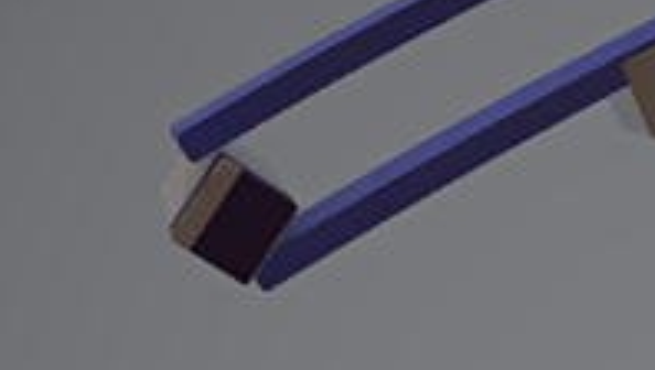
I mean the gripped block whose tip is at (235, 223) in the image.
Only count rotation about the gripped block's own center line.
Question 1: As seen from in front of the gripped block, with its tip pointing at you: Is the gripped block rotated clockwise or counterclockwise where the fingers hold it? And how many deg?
27 degrees counterclockwise
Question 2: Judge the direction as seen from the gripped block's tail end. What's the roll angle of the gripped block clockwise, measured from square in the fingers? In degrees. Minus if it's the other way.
27
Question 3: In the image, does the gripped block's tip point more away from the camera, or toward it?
toward
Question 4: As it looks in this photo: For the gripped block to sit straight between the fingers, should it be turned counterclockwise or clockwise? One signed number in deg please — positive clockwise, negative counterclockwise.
27
